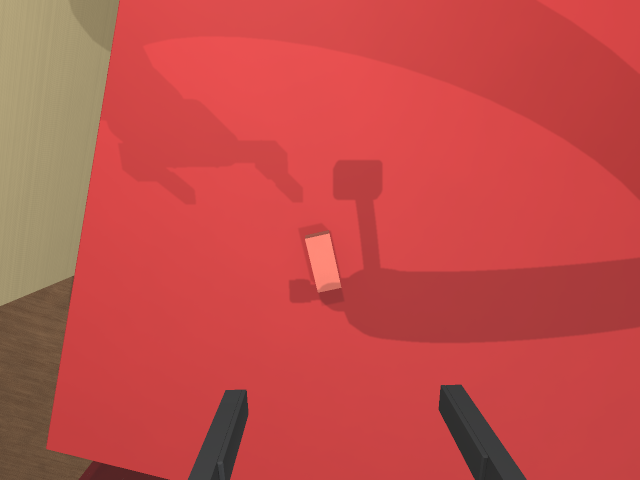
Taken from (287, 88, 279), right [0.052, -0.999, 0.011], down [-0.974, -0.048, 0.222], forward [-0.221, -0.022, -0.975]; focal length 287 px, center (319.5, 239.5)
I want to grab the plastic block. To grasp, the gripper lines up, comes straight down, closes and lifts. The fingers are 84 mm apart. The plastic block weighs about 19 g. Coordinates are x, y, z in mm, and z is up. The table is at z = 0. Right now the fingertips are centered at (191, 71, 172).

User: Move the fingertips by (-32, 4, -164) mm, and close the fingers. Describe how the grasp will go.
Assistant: The fingers miss it, and close on air.

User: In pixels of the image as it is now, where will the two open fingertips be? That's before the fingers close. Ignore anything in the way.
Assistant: (281, 303) and (363, 302)

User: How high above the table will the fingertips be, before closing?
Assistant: 7 mm

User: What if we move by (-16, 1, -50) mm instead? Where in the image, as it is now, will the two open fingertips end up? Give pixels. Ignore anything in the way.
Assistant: (265, 361) and (401, 358)

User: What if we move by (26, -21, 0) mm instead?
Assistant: (296, 350) and (496, 346)
